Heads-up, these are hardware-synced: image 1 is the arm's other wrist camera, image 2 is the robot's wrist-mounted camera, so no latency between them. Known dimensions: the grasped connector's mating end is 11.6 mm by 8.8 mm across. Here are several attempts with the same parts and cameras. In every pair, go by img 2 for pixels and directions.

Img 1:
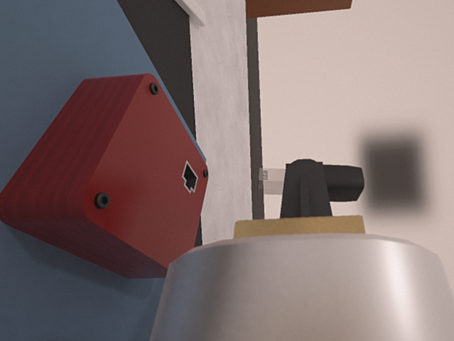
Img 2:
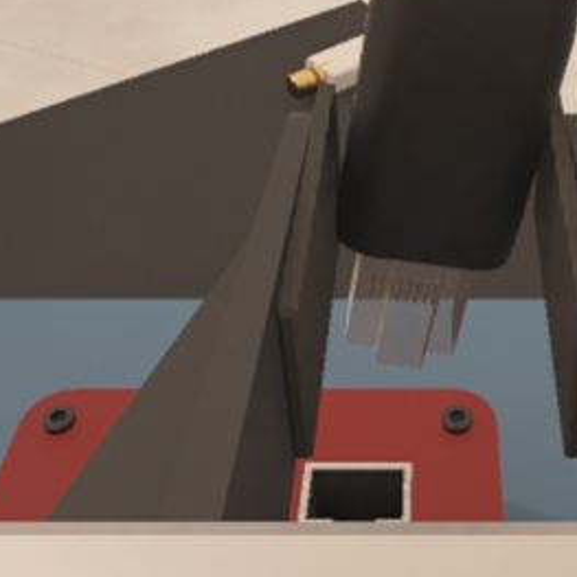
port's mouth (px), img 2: x=356, y=493

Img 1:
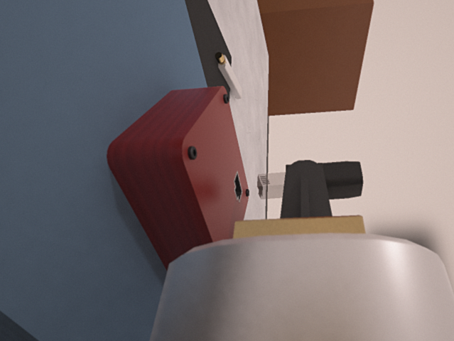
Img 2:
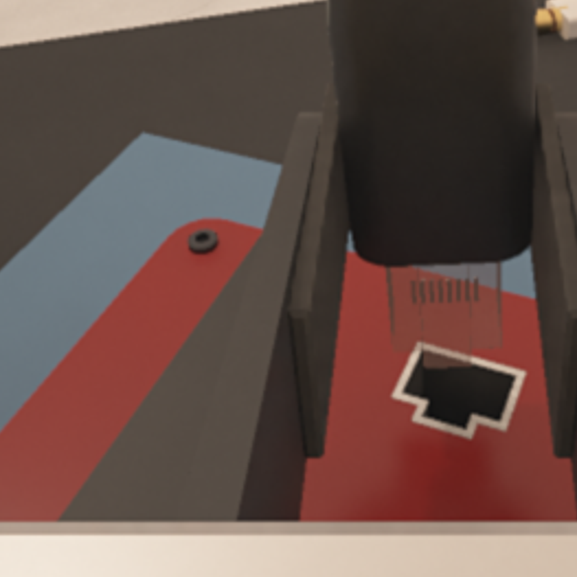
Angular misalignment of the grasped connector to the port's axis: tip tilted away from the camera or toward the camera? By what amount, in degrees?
0 degrees
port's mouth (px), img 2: x=459, y=384

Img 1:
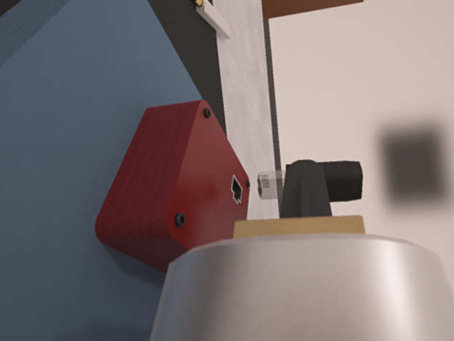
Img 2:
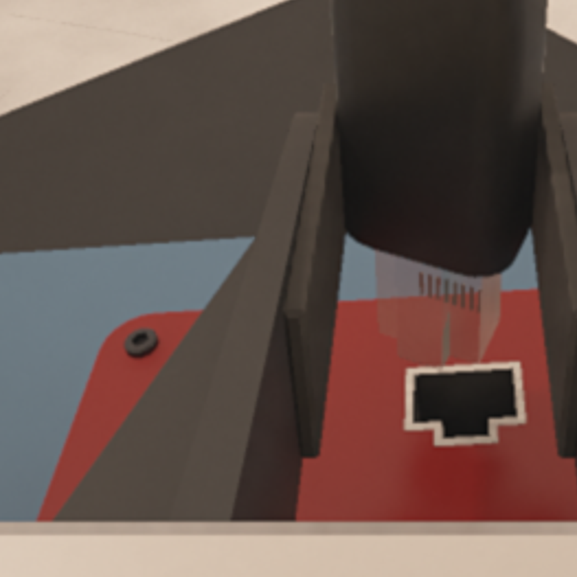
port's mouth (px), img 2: x=464, y=395
